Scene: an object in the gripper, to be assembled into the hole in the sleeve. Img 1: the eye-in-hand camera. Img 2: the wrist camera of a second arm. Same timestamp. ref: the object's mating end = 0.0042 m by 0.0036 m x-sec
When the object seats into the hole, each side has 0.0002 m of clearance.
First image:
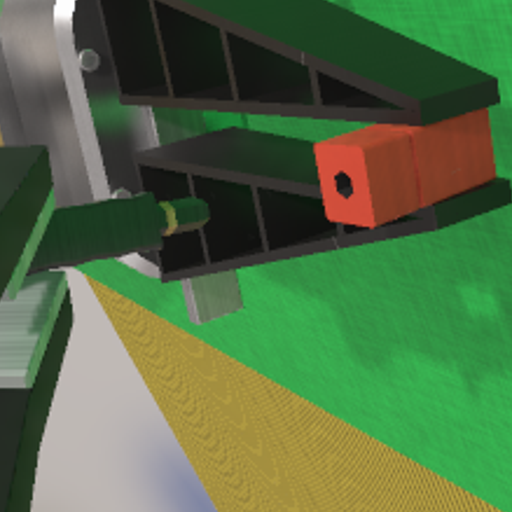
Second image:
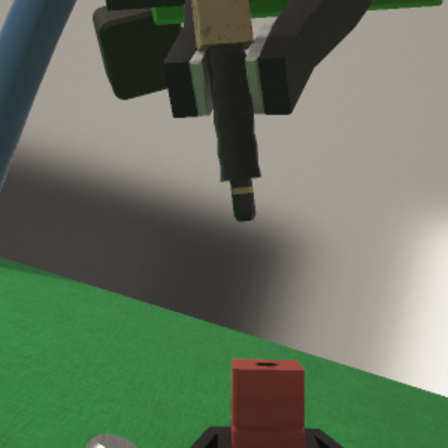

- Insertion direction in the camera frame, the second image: [-0.02, 0.98, -0.22]
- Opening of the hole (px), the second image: (266, 364)

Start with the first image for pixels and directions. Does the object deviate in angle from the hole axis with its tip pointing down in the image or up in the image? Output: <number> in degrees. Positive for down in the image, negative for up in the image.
+7.8

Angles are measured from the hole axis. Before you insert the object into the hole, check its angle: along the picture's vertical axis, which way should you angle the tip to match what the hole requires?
Up
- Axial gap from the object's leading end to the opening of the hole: 24.5 mm
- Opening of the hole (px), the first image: (343, 184)
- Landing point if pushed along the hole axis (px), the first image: (348, 161)
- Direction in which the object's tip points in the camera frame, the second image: [0.11, 0.98, -0.17]
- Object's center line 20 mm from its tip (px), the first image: (55, 238)

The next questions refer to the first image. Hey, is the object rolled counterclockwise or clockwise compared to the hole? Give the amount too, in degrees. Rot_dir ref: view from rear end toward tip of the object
Hard to tell from this view: probably between 4.0° clockwise and 29.0° counterclockwise. I'd look again from closer, or from another side.

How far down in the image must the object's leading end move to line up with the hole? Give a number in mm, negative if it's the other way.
+2.9

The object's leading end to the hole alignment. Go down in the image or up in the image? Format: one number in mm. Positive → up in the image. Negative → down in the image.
-2.9
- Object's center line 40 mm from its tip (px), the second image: (221, 12)

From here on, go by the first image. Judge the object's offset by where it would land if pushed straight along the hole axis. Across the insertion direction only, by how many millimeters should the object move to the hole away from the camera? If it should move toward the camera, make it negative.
+3.0 mm

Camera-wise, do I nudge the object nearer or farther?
farther
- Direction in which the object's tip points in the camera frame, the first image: [0.83, -0.18, 0.53]
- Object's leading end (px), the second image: (245, 221)
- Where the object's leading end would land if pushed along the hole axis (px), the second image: (244, 362)
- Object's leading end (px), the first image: (204, 211)
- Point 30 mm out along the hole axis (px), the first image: (165, 249)

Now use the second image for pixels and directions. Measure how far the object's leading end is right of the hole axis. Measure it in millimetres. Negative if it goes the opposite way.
-3.8

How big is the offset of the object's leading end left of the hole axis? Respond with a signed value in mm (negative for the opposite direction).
+3.8

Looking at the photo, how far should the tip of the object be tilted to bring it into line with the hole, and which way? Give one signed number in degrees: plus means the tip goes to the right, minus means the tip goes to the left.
-7.2°

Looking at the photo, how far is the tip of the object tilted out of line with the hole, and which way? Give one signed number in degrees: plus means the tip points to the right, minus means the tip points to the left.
7.2°
